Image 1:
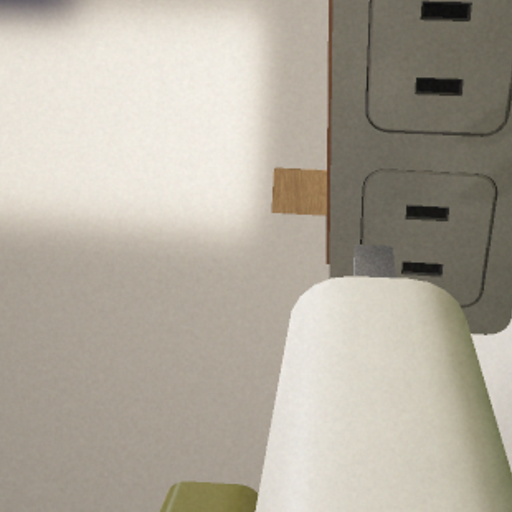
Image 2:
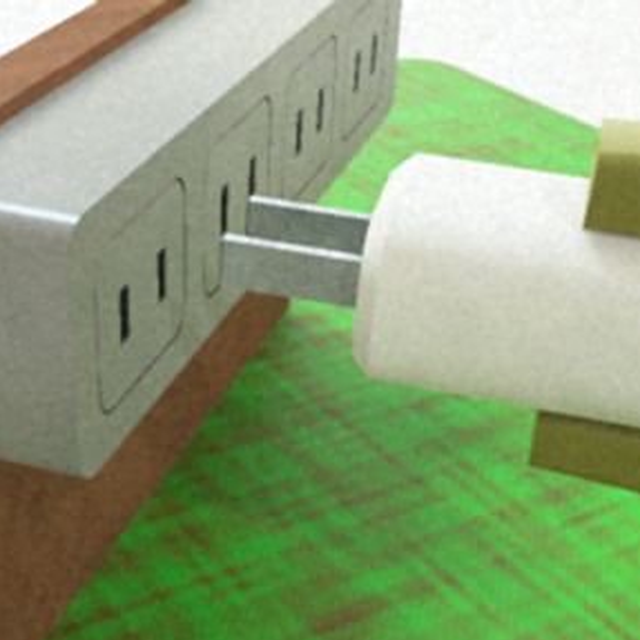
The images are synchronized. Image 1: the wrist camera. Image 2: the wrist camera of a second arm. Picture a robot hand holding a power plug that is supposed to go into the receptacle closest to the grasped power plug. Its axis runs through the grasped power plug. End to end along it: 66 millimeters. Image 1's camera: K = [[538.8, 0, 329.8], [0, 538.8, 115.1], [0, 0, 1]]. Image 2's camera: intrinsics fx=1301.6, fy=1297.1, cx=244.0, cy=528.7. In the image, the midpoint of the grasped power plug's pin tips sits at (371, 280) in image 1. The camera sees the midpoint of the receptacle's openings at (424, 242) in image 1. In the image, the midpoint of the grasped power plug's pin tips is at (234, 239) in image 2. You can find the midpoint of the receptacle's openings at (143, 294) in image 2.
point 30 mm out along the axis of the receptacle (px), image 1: (441, 370)
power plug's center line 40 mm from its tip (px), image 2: (549, 291)
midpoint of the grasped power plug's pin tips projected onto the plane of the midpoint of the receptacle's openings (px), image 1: (372, 237)
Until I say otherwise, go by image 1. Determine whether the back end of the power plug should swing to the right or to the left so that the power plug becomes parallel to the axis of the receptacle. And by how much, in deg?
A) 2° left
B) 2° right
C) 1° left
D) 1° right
A
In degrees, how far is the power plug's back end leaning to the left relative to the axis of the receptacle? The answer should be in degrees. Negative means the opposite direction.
-2
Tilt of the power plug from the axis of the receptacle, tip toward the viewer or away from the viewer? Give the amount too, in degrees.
away, 5°
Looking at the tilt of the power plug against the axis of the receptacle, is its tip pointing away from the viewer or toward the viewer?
away
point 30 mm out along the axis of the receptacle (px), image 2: (359, 334)
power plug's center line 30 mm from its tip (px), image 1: (378, 433)
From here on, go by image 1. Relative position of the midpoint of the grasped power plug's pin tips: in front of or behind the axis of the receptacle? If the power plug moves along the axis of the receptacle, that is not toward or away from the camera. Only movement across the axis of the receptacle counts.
in front
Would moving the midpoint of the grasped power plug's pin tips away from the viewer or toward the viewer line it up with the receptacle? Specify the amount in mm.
away, 1.4 mm
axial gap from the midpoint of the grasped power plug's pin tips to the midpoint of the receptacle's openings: 12.6 mm
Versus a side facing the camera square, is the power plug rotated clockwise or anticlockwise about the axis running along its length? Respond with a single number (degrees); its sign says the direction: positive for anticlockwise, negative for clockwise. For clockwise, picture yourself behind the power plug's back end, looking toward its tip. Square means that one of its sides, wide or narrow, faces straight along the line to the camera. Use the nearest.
-4
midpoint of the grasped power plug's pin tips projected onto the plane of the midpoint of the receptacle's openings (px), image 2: (143, 223)
